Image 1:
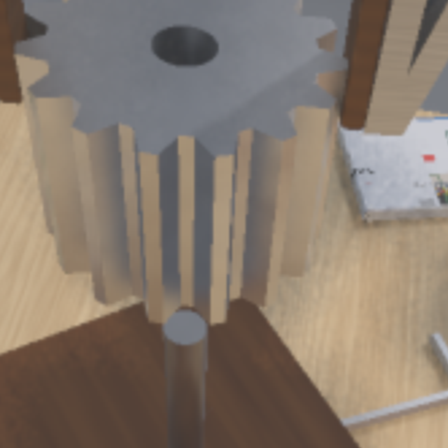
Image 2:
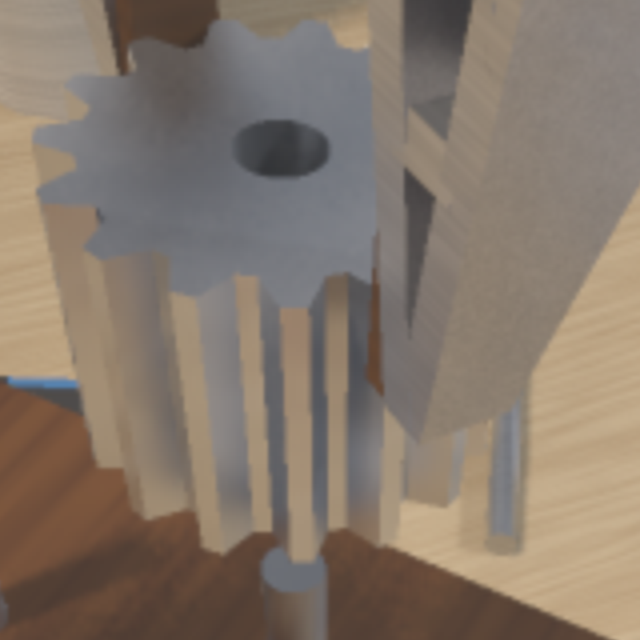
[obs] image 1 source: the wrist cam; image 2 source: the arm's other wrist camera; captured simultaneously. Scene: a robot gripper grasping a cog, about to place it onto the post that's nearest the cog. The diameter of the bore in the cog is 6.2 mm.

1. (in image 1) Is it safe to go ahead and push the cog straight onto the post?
Yes. It's lined up and straight, so push it straight on.
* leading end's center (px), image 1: (185, 221)
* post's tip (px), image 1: (185, 327)
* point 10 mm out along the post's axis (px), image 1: (184, 273)
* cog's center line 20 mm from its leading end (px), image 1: (184, 57)
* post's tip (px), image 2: (293, 568)
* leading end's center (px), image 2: (290, 410)
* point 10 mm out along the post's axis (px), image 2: (290, 486)
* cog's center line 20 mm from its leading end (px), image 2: (281, 166)
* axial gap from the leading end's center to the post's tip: 18 mm
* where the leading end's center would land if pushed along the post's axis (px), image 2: (296, 567)
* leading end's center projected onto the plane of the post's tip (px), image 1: (185, 325)
